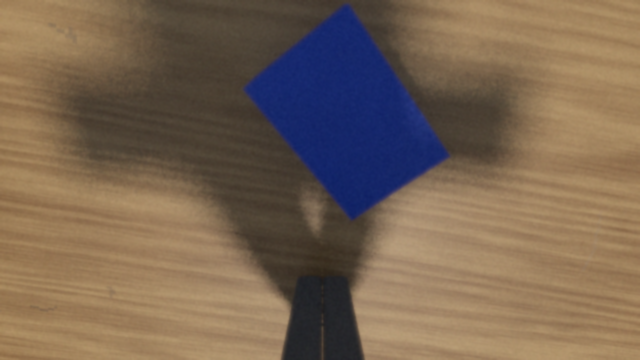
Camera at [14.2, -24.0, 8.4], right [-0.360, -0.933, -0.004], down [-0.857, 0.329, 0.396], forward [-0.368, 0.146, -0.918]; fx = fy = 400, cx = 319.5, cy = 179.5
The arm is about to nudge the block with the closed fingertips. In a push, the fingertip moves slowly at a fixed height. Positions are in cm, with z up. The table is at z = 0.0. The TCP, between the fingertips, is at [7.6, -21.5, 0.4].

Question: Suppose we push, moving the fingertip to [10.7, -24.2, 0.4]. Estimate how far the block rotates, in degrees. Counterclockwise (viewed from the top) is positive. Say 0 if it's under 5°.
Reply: 27

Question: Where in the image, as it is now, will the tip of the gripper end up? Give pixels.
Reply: [386, 167]

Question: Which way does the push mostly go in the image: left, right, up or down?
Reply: up

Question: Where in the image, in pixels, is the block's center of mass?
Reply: [348, 115]
